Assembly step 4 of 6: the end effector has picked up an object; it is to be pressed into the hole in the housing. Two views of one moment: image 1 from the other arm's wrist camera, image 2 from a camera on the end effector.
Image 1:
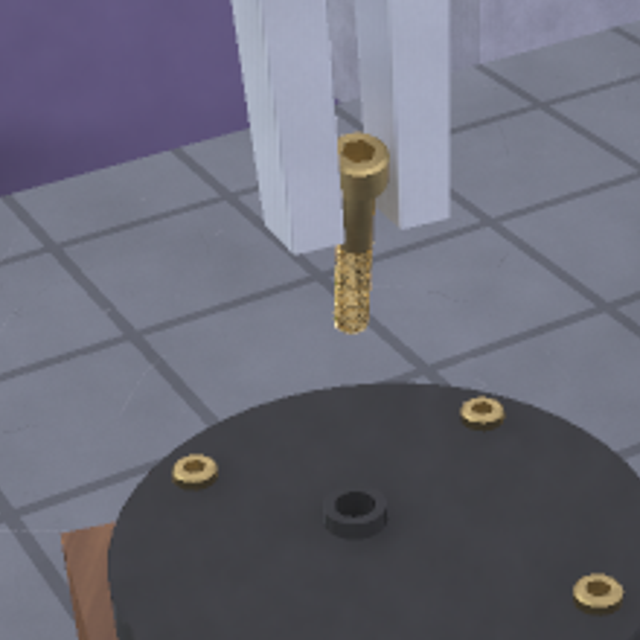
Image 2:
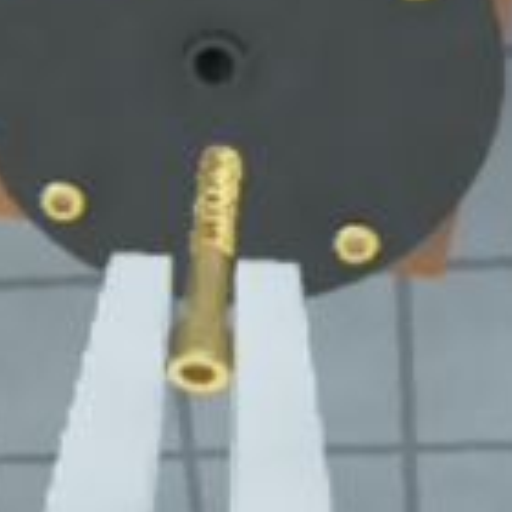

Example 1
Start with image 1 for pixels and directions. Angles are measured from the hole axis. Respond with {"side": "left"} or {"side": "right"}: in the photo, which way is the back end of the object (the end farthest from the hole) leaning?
{"side": "right"}

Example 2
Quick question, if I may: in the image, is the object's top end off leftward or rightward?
It is off 3.4° rightward.

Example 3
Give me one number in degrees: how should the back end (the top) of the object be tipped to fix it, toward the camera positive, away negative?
-16.5°

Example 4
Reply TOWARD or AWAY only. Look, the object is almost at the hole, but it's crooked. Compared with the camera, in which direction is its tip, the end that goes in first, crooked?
AWAY

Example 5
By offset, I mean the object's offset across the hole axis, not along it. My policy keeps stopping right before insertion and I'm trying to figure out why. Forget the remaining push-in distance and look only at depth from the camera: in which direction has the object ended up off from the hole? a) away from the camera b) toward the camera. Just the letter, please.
a

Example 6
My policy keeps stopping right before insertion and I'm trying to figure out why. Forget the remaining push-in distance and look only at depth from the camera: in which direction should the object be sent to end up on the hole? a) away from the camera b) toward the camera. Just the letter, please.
b
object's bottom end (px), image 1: (351, 321)
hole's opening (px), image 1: (354, 504)
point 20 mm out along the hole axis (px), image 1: (349, 391)
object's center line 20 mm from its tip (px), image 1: (355, 218)
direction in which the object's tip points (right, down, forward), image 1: [-0.03, 0.59, 0.80]
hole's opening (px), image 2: (213, 66)
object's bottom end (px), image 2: (221, 158)
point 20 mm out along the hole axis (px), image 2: (209, 136)
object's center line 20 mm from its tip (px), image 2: (207, 287)
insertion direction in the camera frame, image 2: [0.07, -0.41, 0.91]
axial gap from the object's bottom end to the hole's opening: 30 mm
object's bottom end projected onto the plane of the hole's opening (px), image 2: (226, 51)
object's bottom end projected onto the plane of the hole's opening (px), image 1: (358, 491)
